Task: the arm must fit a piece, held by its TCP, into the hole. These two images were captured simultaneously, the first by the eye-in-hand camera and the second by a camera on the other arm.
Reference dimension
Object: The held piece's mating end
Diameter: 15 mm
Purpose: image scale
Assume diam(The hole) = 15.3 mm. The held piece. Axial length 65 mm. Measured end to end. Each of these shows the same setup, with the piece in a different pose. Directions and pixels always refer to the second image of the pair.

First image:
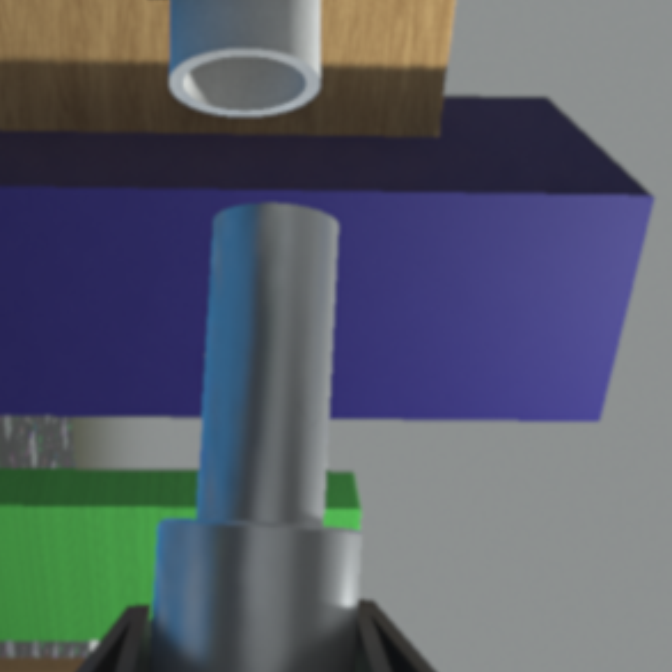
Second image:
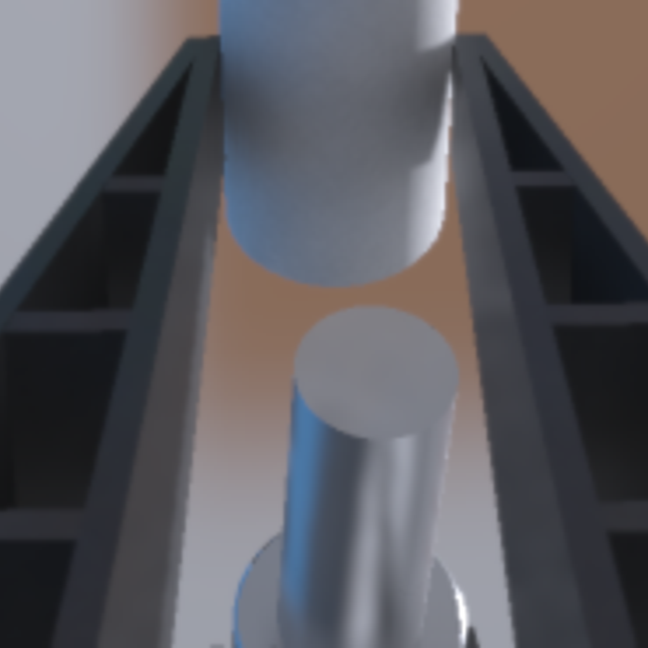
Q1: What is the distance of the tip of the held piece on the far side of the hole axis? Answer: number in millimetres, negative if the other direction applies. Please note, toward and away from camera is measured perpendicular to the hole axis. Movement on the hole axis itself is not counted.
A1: -2

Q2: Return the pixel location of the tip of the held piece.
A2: [376, 369]

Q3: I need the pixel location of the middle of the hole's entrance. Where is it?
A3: [334, 203]

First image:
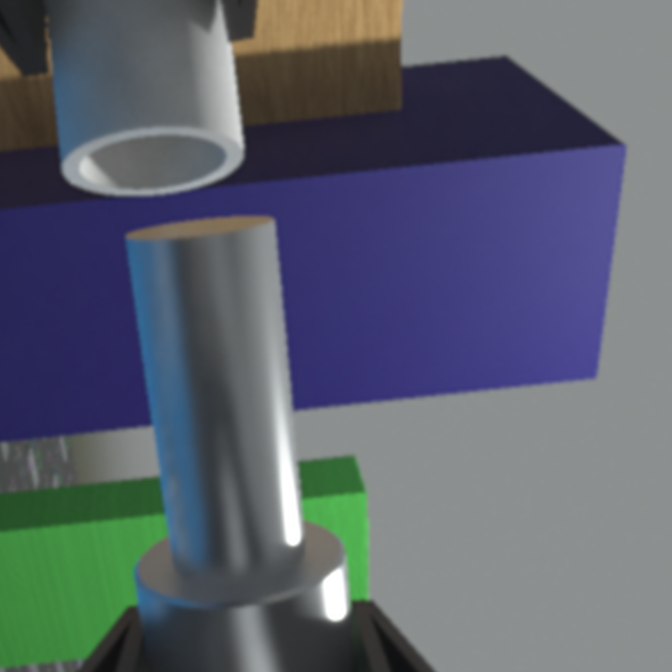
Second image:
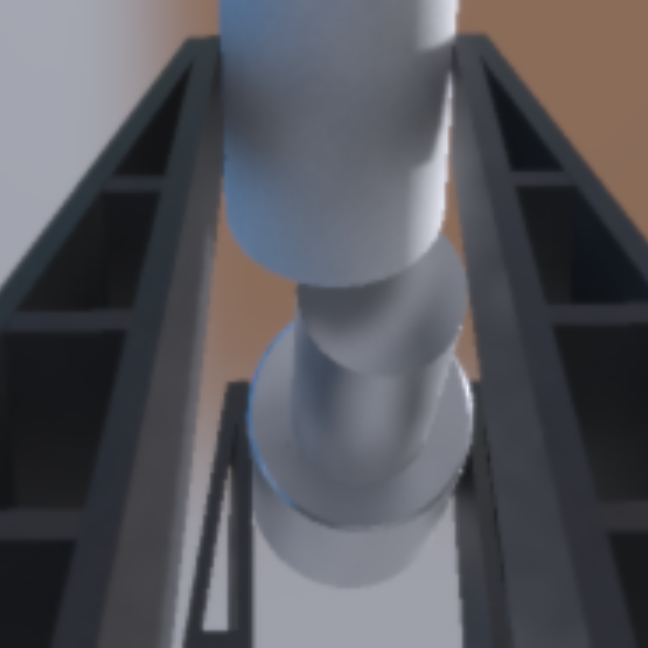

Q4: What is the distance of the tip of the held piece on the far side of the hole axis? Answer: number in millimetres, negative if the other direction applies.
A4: -2

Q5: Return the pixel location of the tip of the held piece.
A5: [382, 289]

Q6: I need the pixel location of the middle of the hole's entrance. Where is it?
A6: [334, 203]

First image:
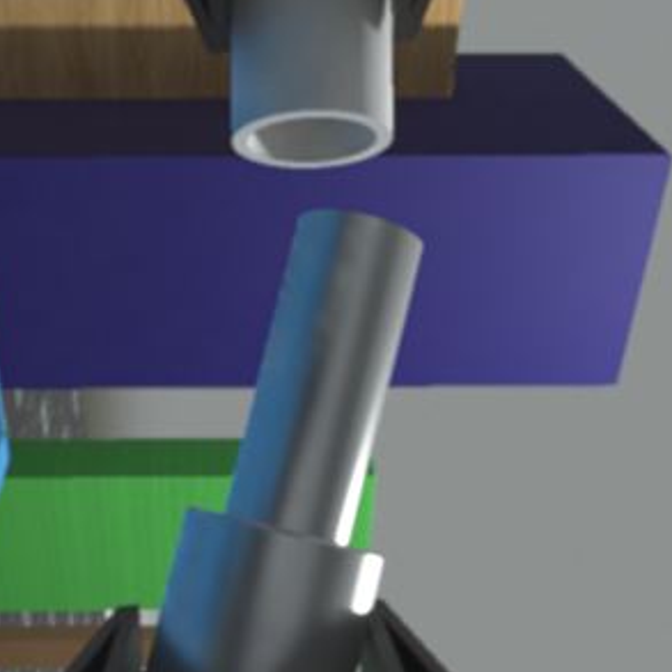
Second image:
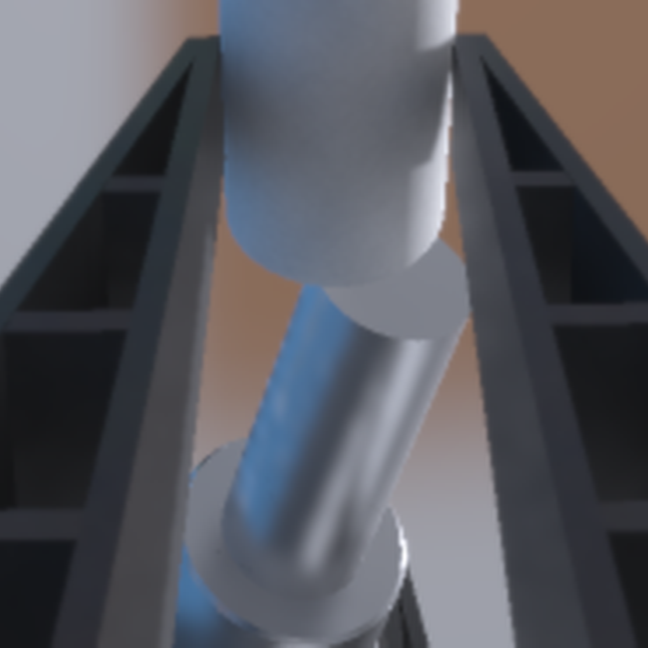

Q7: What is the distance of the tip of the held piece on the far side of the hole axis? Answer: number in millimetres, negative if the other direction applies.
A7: +2

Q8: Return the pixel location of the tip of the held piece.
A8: [394, 274]

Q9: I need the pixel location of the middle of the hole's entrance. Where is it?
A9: [334, 203]

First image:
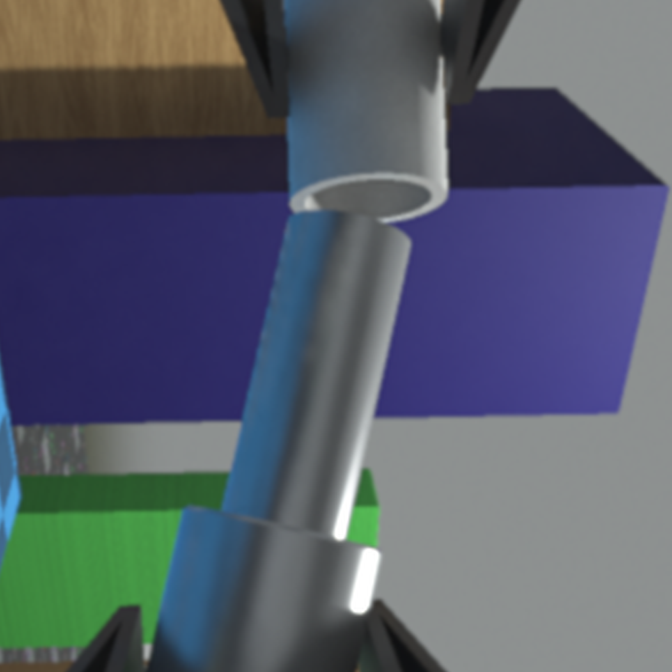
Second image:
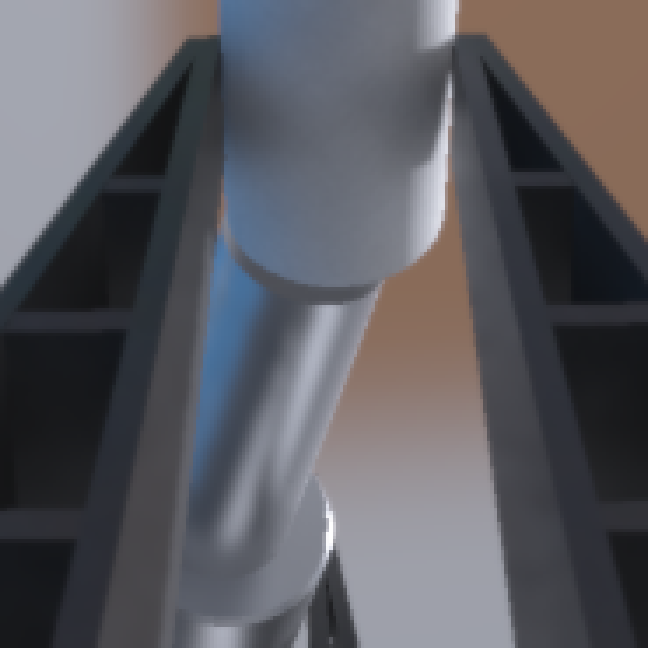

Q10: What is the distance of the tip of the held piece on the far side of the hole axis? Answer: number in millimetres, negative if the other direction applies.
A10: 0

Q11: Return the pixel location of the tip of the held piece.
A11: [306, 238]

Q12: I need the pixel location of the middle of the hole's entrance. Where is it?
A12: [334, 203]

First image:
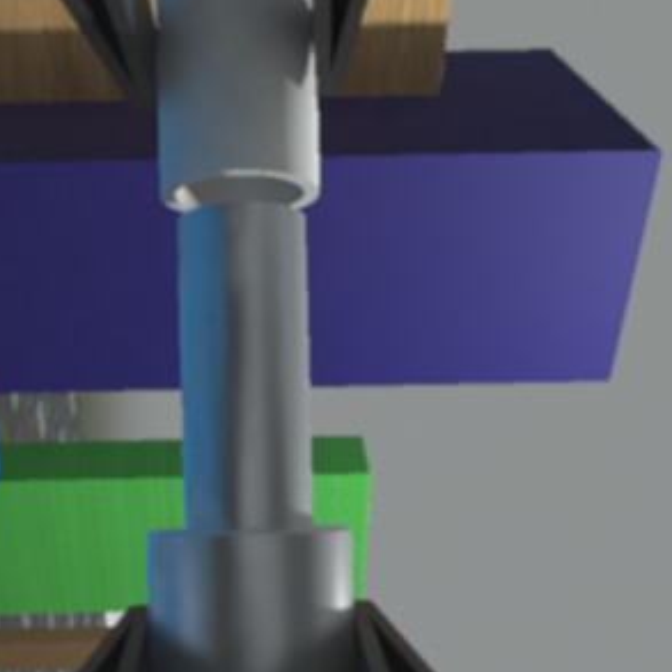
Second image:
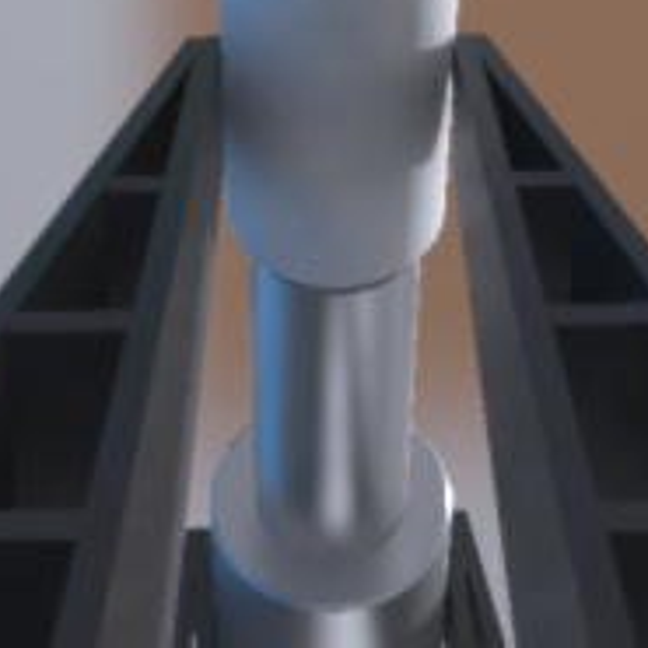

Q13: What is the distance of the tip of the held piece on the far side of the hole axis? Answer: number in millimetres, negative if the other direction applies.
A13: 0

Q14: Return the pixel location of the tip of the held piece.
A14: [335, 228]

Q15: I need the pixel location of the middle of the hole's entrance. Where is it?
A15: [334, 203]
